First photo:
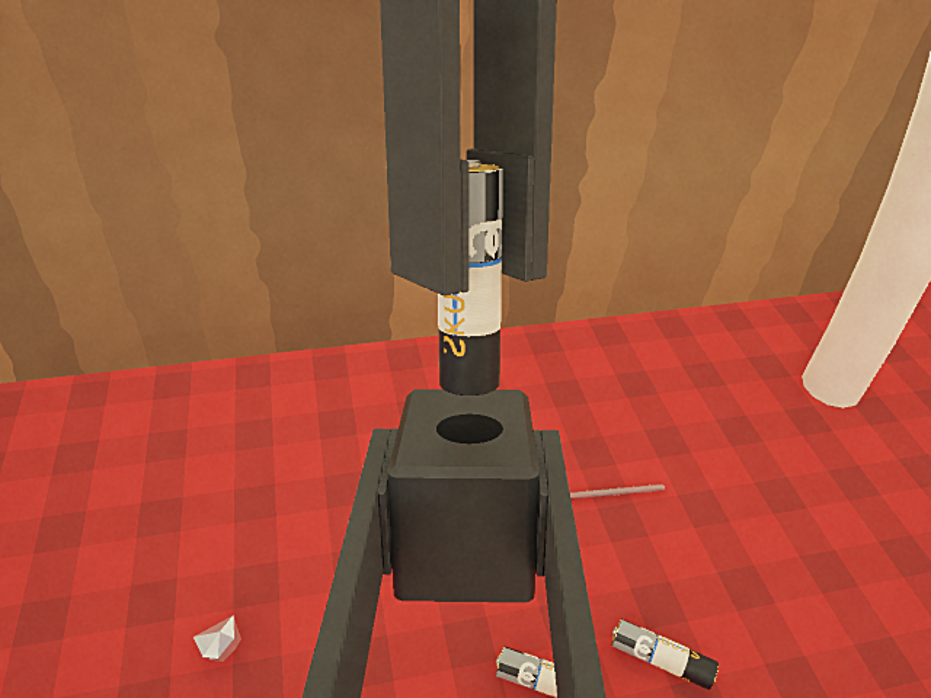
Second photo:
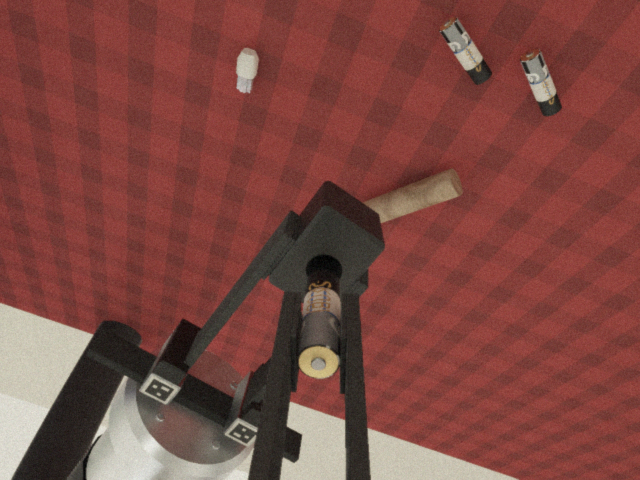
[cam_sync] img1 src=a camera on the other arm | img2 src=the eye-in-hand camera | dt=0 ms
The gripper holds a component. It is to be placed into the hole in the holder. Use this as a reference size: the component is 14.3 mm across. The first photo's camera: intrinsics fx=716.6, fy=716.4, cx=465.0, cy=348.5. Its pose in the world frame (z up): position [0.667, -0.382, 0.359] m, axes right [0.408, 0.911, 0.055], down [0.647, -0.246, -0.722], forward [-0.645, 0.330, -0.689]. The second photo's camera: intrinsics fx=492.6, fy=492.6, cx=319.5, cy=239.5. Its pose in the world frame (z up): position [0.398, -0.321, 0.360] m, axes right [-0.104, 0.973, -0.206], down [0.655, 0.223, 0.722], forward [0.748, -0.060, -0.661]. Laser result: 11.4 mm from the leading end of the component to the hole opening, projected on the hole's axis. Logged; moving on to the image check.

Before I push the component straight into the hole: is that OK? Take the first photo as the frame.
Yes. It's lined up and straight, so push it straight in.
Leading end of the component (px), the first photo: (469, 384)
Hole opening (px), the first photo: (469, 428)
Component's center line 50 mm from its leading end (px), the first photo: (469, 167)
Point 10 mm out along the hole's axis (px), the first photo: (469, 390)
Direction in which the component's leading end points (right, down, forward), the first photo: [0.00, 0.94, 0.34]
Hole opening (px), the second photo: (324, 270)
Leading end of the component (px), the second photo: (323, 284)
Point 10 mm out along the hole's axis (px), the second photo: (323, 282)
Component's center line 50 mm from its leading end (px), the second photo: (318, 362)
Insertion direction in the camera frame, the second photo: [0.04, -0.43, 0.90]
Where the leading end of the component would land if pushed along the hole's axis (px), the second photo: (324, 270)
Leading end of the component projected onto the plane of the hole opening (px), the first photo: (469, 428)
